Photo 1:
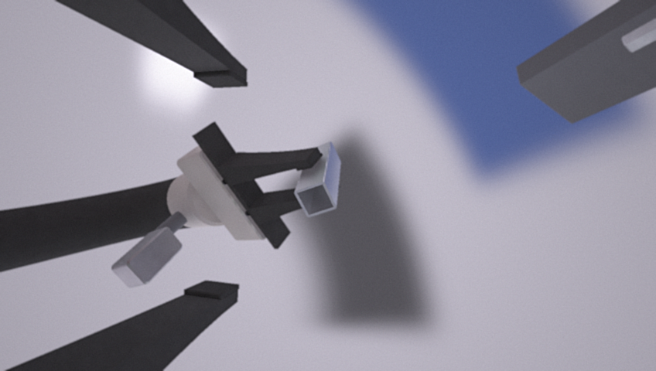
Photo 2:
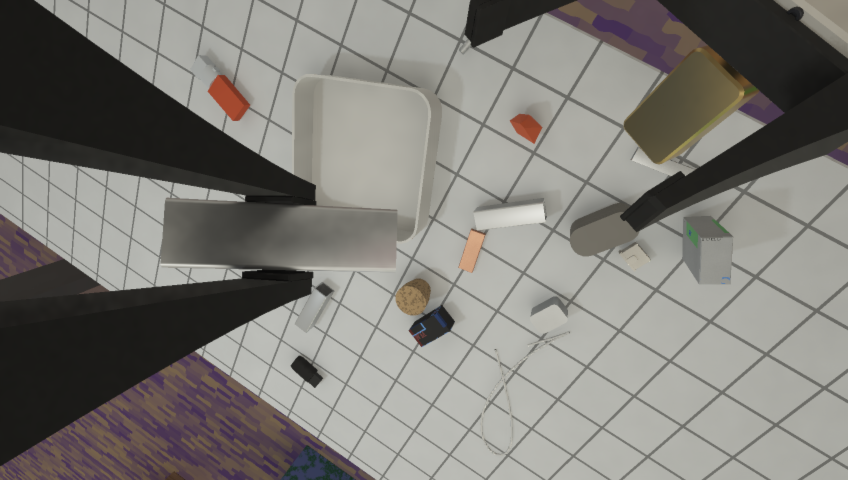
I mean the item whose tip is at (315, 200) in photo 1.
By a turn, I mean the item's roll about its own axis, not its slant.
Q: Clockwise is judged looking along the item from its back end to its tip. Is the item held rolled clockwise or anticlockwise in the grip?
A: Anticlockwise
